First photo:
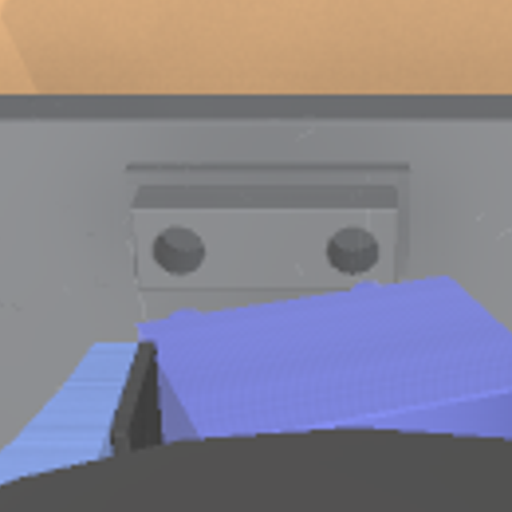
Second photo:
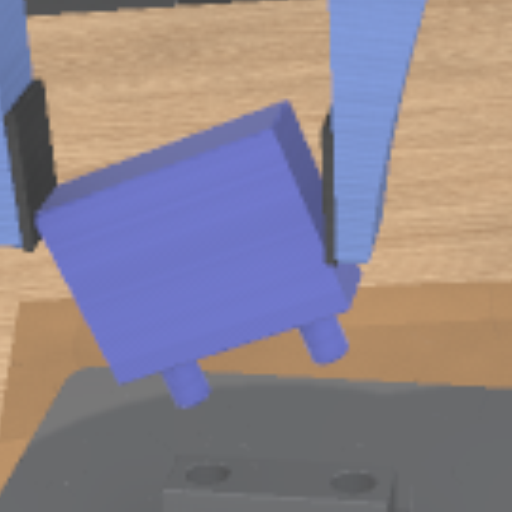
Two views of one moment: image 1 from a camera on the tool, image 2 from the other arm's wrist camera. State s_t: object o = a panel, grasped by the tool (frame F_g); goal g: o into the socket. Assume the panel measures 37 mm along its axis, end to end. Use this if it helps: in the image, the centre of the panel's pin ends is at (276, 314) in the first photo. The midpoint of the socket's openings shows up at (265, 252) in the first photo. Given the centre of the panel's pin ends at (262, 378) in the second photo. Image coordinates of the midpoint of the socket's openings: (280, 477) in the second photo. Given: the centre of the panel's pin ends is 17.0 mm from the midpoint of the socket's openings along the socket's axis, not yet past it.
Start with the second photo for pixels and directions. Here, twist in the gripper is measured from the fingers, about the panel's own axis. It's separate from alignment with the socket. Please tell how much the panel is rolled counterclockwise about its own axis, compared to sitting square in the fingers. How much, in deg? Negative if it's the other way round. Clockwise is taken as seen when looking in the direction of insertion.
-1

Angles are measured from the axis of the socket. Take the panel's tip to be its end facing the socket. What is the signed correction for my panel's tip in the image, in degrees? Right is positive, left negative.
-21°

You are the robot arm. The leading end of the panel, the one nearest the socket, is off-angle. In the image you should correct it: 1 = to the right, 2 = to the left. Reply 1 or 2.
2

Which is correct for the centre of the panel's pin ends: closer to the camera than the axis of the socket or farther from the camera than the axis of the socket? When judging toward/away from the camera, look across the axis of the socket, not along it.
farther

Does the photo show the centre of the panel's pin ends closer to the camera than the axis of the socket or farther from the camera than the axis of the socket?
farther

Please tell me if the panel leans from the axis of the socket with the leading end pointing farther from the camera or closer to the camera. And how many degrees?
closer, 4 deg

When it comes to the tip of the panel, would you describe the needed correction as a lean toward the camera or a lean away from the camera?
Away

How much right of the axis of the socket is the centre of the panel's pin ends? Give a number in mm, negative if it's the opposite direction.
-2.1

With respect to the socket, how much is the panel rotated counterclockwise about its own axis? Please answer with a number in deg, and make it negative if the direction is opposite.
-1
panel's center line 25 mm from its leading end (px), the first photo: (348, 407)
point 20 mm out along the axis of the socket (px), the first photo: (256, 317)
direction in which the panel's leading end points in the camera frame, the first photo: [-0.37, -0.49, 0.79]
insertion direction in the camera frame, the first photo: [0.00, -0.53, 0.85]
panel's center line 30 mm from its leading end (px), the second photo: (180, 203)
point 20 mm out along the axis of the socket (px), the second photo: (275, 364)
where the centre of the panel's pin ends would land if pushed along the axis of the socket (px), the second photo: (267, 473)
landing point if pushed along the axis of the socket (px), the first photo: (282, 259)
